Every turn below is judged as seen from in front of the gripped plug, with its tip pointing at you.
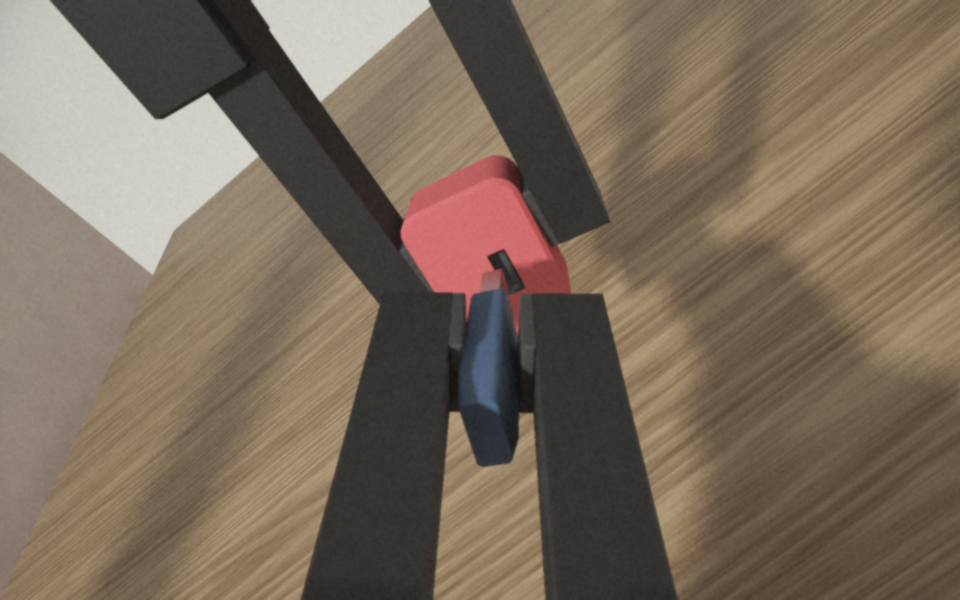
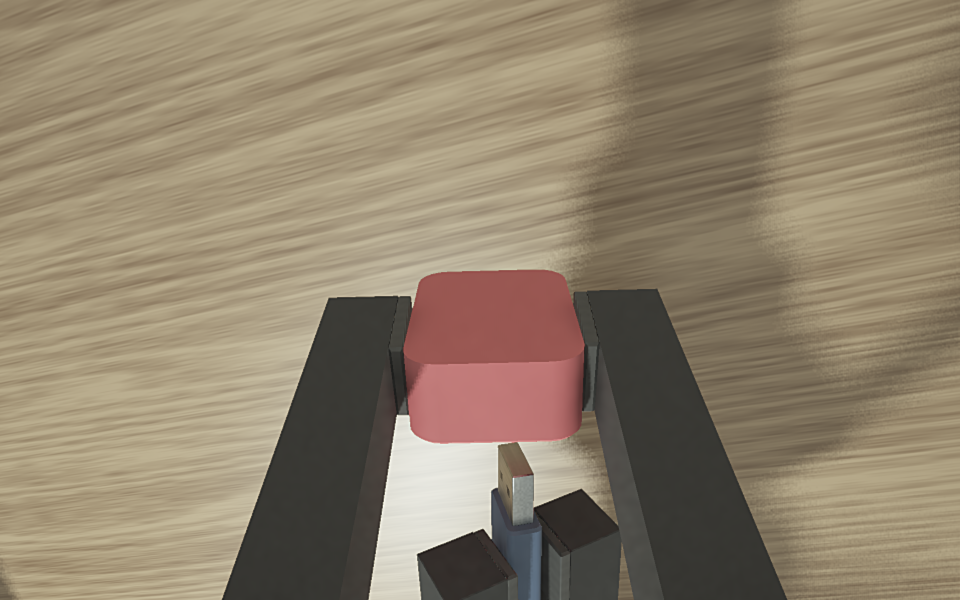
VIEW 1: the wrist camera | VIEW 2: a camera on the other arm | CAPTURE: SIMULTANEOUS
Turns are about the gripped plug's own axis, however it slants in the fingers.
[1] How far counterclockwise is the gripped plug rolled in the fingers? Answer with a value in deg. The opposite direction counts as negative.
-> -14.1
